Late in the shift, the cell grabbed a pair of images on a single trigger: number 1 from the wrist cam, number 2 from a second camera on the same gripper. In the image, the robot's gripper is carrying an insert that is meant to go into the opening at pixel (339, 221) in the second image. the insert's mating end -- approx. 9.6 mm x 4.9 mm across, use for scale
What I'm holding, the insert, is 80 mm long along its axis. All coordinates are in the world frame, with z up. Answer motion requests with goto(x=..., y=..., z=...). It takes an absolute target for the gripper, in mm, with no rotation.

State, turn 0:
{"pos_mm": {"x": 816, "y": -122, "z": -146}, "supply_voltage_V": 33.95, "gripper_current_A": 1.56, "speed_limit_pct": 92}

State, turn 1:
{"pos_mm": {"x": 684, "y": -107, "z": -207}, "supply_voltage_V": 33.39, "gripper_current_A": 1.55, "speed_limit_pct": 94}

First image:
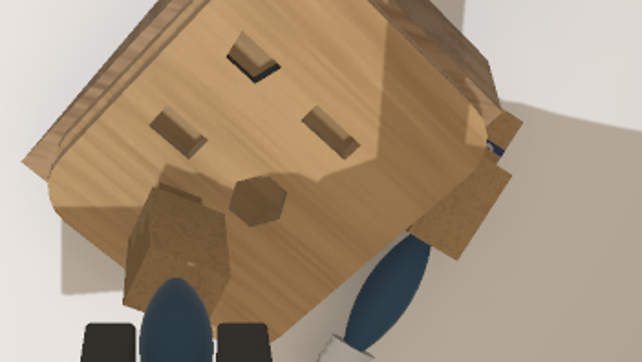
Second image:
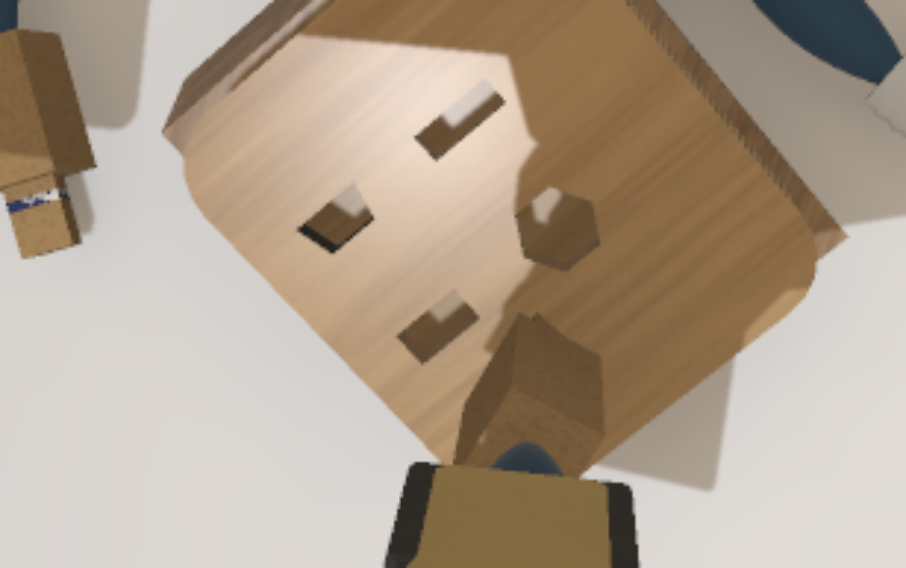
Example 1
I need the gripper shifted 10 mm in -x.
goto(x=674, y=-107, z=-207)
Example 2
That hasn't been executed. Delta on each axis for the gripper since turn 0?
{"x": -132, "y": 15, "z": -61}
